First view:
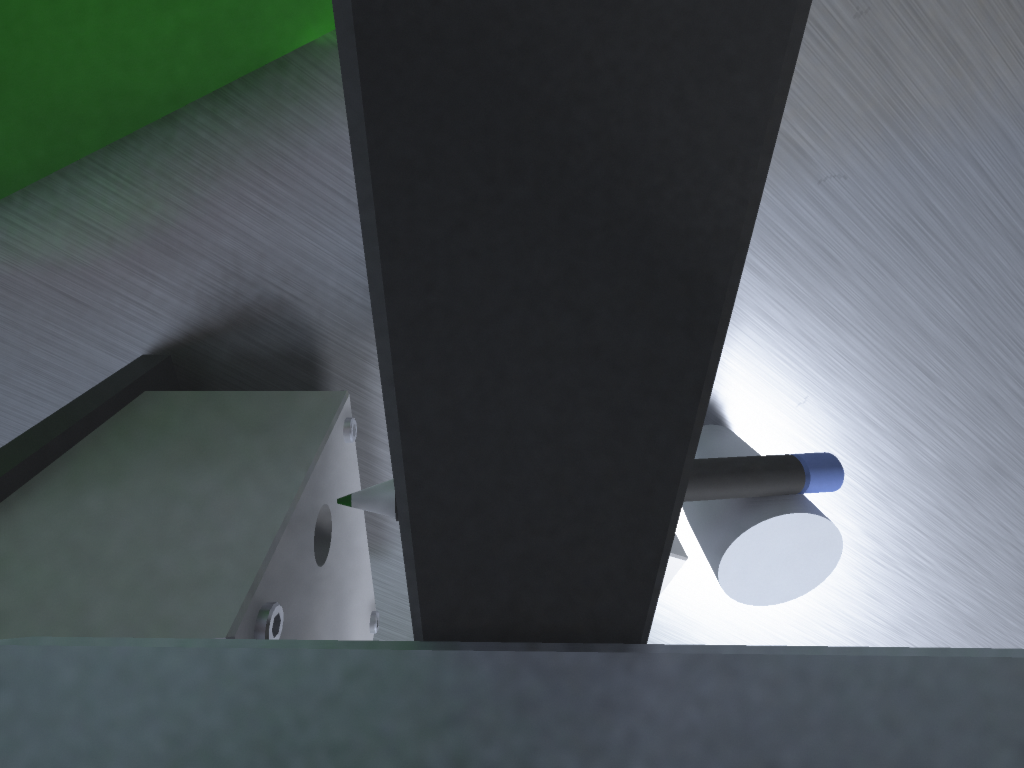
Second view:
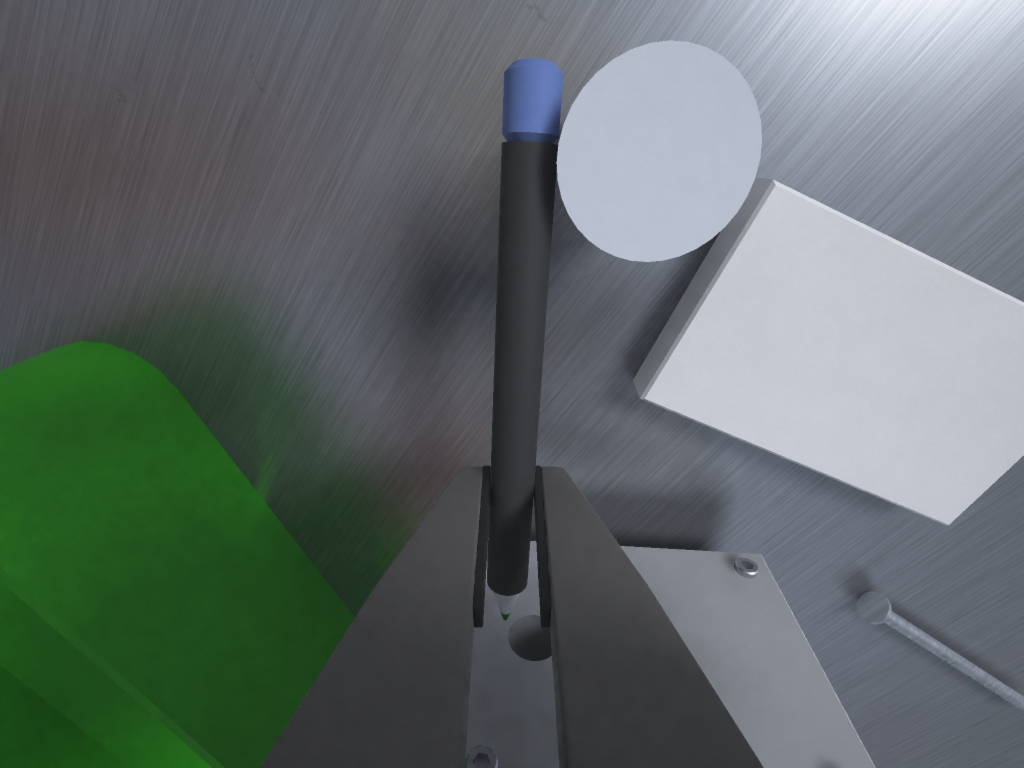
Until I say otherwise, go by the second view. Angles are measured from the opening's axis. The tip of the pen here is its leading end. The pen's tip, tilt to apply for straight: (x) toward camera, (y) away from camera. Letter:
y
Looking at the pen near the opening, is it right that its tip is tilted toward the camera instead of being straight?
Yes
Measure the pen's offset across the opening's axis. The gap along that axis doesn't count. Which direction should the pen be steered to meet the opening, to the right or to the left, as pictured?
It should be steered to the right.
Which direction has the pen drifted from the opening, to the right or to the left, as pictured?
It has drifted to the left.
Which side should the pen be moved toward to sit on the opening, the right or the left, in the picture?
right
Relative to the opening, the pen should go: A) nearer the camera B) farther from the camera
A
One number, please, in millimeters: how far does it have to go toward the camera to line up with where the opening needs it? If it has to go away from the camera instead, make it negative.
+1.5 mm
